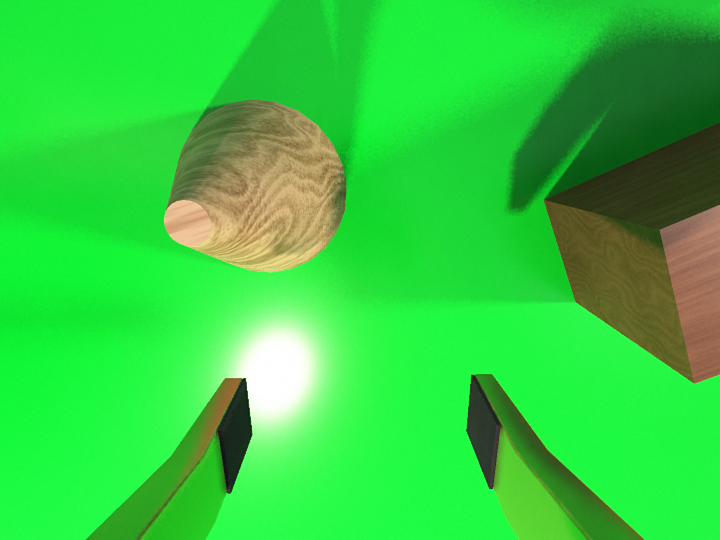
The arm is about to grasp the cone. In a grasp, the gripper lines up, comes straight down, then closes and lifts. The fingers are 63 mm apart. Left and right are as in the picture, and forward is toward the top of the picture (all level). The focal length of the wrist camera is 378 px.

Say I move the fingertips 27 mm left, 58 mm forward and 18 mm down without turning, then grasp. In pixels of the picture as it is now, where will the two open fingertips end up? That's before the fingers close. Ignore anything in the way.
(152, 195) and (373, 193)

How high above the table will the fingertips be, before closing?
50 mm

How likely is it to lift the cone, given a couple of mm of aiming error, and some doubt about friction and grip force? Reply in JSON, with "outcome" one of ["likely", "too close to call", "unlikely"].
{"outcome": "likely"}

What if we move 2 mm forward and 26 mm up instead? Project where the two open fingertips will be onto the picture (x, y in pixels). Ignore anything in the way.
(217, 474) and (502, 469)

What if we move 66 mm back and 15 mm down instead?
(275, 528) and (441, 525)

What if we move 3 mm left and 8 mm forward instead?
(237, 381) and (461, 378)

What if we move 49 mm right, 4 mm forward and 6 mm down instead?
(415, 381) and (624, 378)
